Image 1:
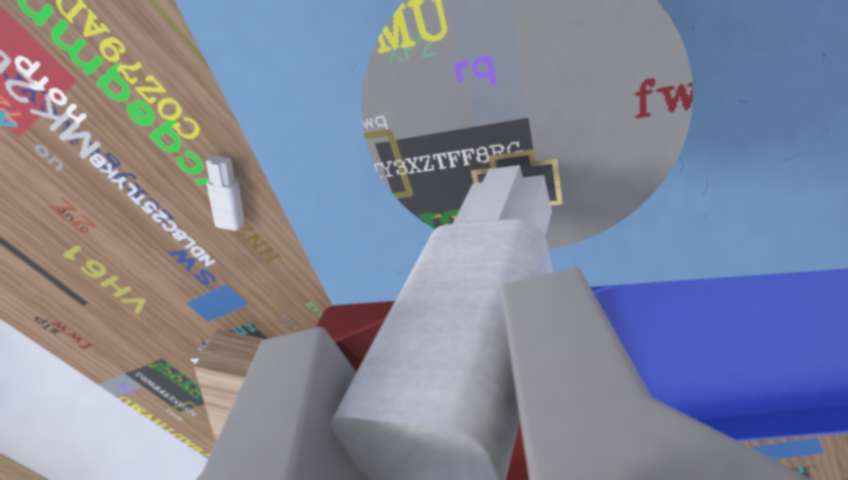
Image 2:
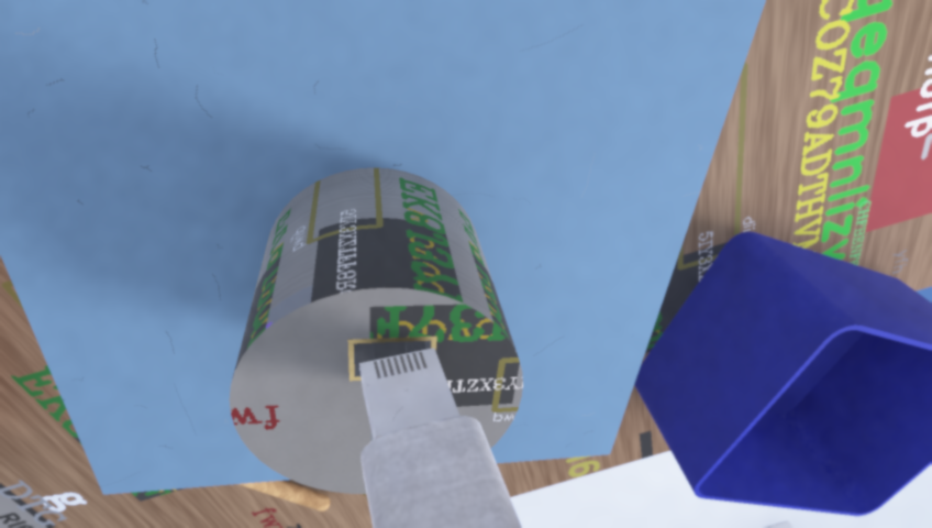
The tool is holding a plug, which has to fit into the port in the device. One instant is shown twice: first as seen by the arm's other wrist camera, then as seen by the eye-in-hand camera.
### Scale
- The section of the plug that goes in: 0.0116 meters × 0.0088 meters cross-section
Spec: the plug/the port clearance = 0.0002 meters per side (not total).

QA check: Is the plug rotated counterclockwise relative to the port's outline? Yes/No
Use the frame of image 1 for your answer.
Yes

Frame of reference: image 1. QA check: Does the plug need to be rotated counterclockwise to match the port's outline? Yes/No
No

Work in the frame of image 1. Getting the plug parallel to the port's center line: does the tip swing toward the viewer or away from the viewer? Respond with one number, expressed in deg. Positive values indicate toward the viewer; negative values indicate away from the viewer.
1

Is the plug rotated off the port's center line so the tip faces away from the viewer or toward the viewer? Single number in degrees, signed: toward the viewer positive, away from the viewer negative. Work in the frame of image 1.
-1

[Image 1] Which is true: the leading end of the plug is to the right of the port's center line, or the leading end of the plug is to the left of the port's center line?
left

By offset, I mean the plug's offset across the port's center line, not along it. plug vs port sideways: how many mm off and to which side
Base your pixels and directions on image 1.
1 mm, left

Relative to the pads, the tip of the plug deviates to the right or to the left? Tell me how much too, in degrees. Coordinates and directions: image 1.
right, 17°

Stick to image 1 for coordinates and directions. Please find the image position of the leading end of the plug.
(512, 196)

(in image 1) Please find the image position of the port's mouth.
(517, 187)

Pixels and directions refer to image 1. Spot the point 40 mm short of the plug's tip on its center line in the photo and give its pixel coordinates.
(435, 400)

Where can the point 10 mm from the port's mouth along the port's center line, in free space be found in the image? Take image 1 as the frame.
(515, 224)

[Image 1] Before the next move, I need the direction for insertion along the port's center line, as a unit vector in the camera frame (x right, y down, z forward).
[0.16, -0.63, 0.76]

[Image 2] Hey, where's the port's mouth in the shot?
(392, 358)

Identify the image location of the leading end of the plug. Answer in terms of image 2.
(398, 369)

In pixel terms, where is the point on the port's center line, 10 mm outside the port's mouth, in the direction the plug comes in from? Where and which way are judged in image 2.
(396, 406)

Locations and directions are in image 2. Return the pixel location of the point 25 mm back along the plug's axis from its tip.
(441, 516)

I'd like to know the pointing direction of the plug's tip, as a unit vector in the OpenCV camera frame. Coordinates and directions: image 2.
[-0.31, -0.58, 0.75]

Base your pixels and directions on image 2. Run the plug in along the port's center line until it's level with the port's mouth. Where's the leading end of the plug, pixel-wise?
(397, 358)

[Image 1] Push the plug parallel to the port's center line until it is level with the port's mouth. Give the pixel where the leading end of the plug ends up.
(512, 188)
